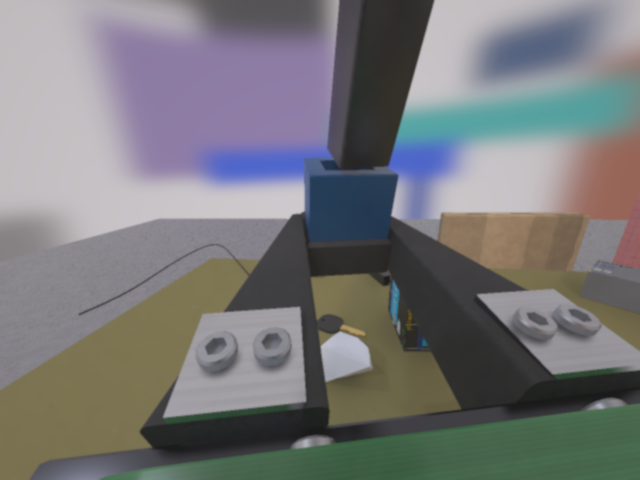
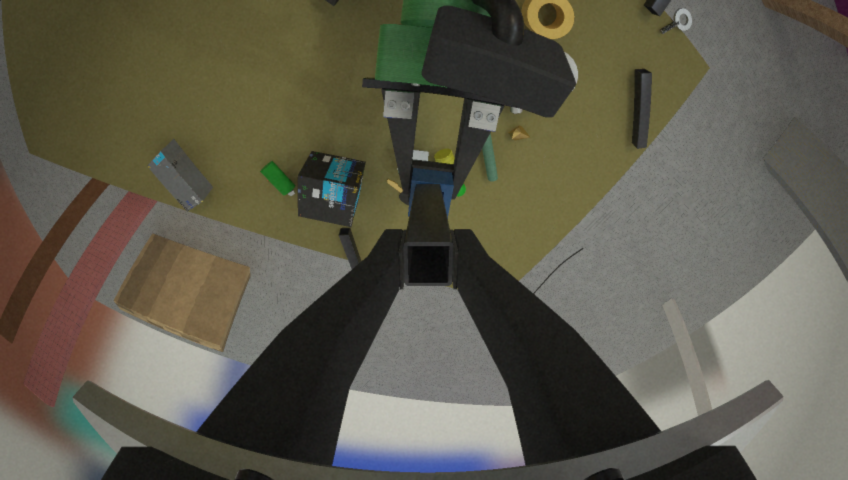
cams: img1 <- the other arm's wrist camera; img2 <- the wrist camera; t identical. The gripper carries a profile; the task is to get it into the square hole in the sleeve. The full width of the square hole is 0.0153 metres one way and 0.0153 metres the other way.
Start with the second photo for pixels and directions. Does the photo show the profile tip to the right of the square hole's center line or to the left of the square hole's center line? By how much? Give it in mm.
1 mm left

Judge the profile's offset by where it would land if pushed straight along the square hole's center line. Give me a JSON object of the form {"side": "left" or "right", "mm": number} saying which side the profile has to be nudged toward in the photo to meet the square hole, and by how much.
{"side": "right", "mm": 1}

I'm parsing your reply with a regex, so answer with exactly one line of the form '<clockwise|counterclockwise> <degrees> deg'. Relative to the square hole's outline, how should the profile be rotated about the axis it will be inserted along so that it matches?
clockwise 7 deg

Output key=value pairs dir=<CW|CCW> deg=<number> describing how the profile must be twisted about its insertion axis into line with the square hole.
dir=CW deg=7

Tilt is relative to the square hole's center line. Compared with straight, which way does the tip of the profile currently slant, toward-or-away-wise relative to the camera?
Away from the camera

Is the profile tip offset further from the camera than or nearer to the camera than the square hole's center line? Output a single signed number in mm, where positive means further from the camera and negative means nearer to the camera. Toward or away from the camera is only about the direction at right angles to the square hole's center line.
-6
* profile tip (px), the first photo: (356, 156)
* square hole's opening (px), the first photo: (345, 164)
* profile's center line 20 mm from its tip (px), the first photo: (370, 75)
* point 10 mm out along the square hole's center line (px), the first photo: (347, 130)
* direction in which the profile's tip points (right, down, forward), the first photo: [-0.06, 0.72, 0.69]
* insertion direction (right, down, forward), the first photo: [-0.01, 0.86, 0.51]
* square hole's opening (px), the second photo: (430, 201)
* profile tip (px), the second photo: (428, 196)
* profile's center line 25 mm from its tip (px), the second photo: (428, 206)
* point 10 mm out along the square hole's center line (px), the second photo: (430, 209)
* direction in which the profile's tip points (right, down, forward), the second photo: [0.00, -0.38, 0.93]
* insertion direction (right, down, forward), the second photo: [0.01, -0.59, 0.81]
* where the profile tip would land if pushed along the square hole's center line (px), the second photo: (428, 193)
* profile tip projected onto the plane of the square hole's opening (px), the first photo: (355, 168)

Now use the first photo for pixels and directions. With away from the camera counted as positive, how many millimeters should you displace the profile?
5 mm

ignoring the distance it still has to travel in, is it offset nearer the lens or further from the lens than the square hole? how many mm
nearer the lens, 5 mm
